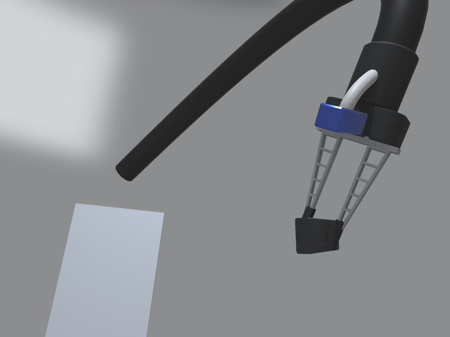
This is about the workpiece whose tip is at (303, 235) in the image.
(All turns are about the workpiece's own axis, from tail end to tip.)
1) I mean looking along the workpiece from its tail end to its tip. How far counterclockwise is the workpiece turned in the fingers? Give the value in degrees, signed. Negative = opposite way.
-26
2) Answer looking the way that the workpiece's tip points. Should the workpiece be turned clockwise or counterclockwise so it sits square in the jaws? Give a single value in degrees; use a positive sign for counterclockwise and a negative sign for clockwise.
26
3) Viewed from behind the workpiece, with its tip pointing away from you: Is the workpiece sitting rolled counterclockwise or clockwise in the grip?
Clockwise
